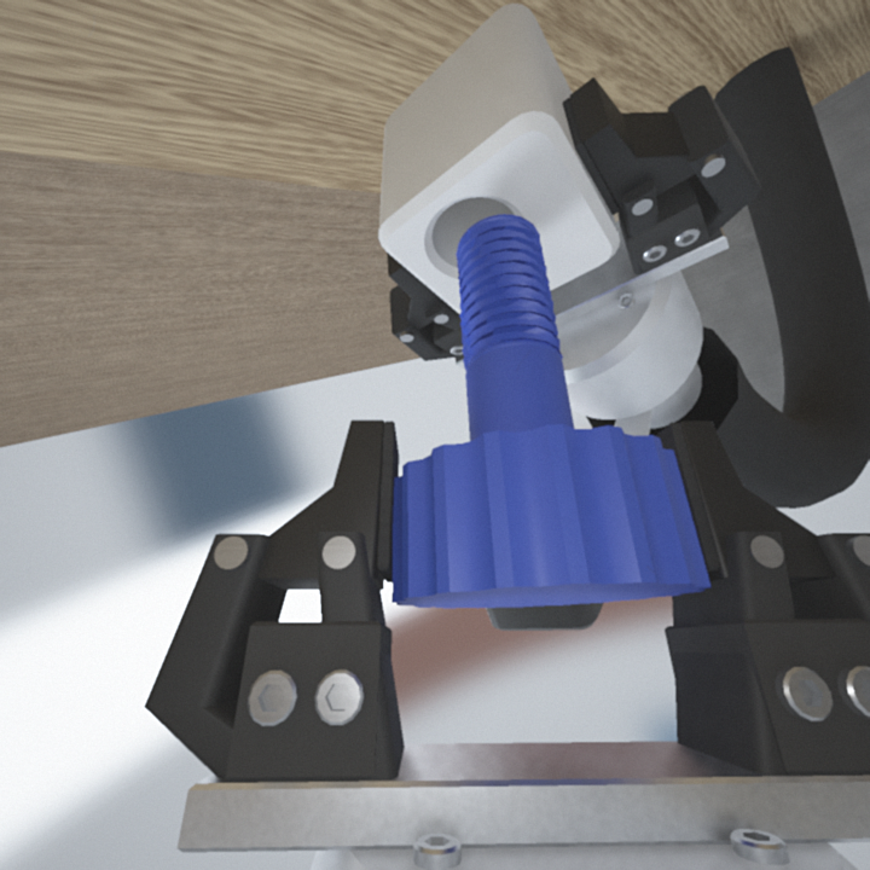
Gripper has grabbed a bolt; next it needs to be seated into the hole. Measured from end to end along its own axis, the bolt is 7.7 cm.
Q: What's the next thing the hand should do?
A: Move the bolt 5.2 mm left and 3.2 mm to the far side. Then slide it straight in.
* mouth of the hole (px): x=475, y=242
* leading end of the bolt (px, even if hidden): x=498, y=248
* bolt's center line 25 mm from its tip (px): x=508, y=336
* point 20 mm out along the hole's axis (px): x=480, y=305
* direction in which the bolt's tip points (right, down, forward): [-0.03, -0.91, 0.41]
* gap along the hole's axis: 6.7 mm
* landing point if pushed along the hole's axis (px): x=495, y=227
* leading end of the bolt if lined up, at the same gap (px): x=477, y=262
